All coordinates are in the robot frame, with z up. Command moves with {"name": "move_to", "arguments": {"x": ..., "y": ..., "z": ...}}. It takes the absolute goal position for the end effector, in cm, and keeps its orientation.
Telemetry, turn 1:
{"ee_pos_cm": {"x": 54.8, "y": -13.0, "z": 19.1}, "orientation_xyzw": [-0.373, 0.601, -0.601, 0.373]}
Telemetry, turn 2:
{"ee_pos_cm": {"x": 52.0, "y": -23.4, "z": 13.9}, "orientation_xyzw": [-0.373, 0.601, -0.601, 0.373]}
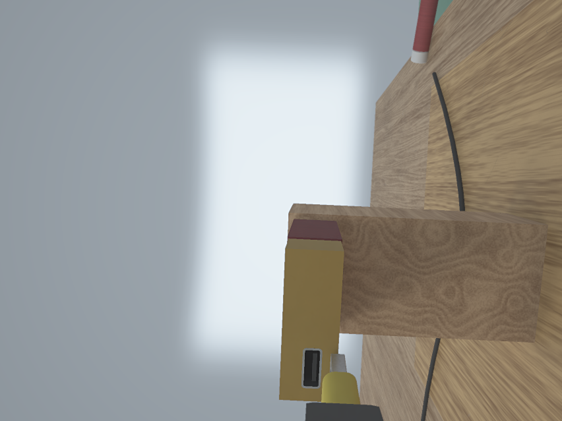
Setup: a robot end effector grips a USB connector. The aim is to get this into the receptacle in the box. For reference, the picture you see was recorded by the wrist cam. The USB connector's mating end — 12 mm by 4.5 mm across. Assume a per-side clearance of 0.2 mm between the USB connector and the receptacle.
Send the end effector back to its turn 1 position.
{"name": "move_to", "arguments": {"x": 54.8, "y": -13.0, "z": 19.1}}
